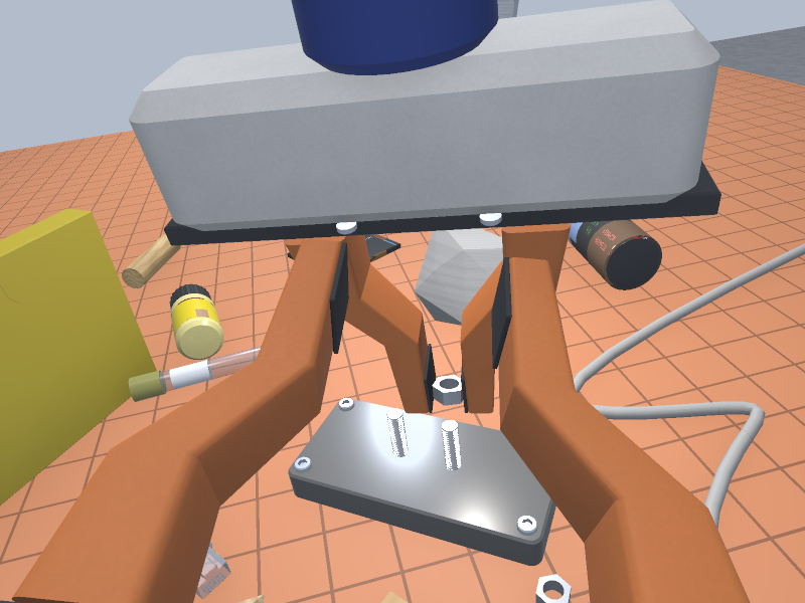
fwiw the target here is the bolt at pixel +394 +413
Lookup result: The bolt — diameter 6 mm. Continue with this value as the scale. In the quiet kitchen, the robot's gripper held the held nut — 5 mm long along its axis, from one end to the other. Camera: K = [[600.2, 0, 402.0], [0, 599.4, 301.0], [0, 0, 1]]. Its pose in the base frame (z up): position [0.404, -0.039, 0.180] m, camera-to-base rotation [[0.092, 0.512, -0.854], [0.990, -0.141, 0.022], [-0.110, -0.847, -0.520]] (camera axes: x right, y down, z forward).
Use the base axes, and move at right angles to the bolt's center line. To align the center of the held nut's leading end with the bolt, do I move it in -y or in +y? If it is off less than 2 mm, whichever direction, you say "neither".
-y
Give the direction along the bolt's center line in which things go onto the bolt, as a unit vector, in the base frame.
[0.00, 0.00, -1.00]
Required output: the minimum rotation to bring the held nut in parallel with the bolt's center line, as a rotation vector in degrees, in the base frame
[3, 7, 0]
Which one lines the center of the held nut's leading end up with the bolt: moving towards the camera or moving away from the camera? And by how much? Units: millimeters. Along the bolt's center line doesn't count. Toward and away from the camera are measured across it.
Away, 16 mm
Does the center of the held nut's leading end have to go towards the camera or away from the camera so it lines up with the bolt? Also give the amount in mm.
Away, 16 mm
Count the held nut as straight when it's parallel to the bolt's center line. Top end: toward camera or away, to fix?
toward
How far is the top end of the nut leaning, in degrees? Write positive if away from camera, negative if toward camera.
+7.0°
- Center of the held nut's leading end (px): (449, 397)
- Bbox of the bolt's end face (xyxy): [386, 408, 402, 419]
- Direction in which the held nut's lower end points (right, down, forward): [0.07, 0.91, 0.41]
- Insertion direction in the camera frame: [0.11, 0.85, 0.52]
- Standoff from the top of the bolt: 19 mm
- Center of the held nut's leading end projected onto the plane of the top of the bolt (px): (453, 439)
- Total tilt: 7.4°
